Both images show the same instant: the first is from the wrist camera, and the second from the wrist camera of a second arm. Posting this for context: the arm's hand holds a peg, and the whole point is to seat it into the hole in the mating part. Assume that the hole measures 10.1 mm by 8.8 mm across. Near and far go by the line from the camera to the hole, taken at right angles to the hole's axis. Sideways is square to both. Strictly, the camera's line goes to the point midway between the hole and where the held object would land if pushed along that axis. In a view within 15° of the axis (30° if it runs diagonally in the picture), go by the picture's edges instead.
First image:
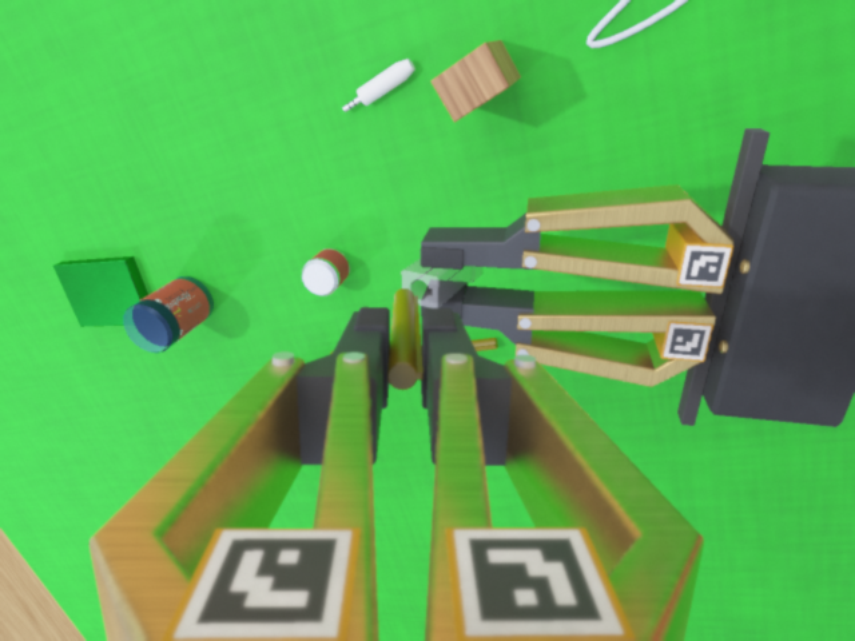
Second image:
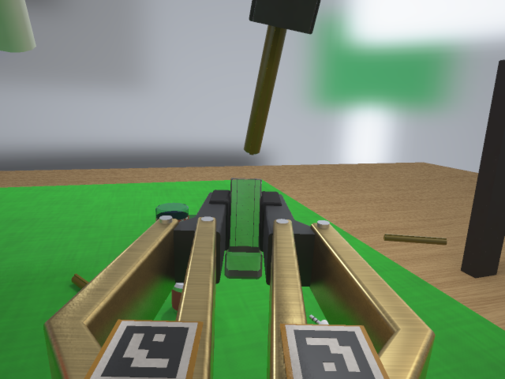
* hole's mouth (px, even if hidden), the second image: (246,179)
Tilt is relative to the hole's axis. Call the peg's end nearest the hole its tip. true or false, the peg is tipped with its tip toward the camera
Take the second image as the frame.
false
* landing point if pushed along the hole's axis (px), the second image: (250,179)
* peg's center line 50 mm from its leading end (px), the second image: (274,40)
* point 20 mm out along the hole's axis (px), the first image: (395,308)
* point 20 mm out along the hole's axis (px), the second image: (247,138)
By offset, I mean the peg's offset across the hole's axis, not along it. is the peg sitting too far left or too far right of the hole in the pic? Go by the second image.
too far right
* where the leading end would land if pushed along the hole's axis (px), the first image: (420,285)
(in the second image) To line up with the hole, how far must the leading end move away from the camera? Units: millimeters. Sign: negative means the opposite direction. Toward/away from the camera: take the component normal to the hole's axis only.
0.6
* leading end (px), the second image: (251,151)
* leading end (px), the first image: (404,297)
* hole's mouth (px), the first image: (419,290)
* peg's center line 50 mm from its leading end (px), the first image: (403,341)
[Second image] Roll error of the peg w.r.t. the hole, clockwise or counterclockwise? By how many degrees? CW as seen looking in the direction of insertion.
counterclockwise, 1°
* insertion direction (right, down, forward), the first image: [0.46, -0.40, 0.79]
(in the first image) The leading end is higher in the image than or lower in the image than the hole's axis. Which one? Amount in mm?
higher, 1.2 mm
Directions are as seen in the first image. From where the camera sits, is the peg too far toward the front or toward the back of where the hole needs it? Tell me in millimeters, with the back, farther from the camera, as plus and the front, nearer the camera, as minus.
-1.9 mm
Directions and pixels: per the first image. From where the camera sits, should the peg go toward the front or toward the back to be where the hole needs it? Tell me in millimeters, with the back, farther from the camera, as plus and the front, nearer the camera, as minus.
+1.9 mm
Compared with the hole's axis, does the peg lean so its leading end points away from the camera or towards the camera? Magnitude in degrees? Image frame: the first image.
away, 28°
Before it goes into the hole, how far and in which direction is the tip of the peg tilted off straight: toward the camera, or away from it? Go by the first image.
28° away from the camera
